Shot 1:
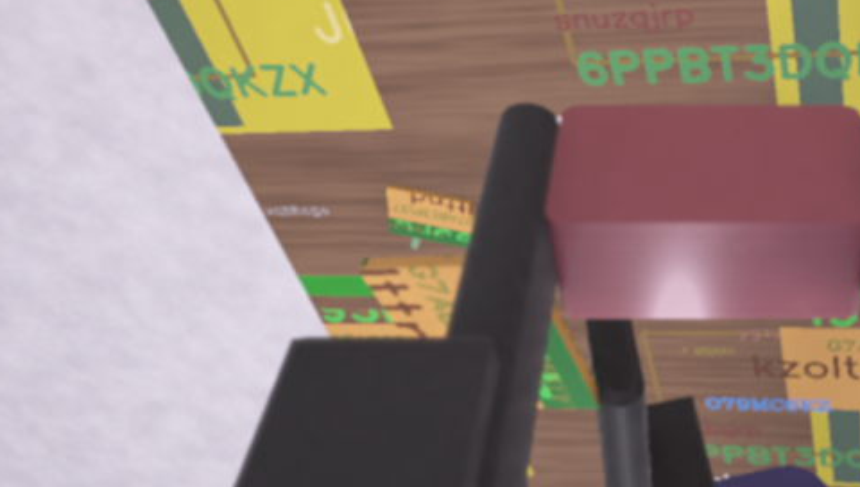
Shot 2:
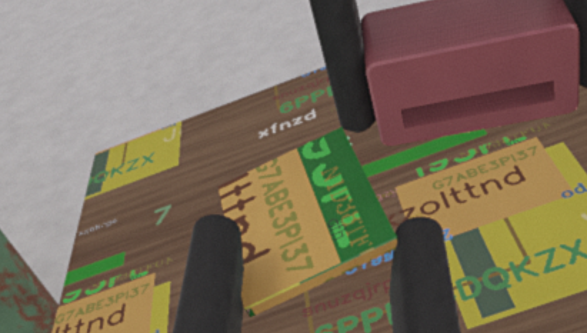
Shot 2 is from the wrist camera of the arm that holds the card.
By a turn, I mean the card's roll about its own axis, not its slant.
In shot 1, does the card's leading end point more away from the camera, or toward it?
Toward
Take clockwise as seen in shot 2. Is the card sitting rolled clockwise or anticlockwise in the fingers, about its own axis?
Anticlockwise
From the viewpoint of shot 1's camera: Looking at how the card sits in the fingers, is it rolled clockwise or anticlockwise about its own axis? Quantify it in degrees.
23° clockwise
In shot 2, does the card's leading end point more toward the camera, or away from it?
Away
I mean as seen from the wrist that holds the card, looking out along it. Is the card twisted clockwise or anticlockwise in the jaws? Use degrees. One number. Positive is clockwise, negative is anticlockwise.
-23
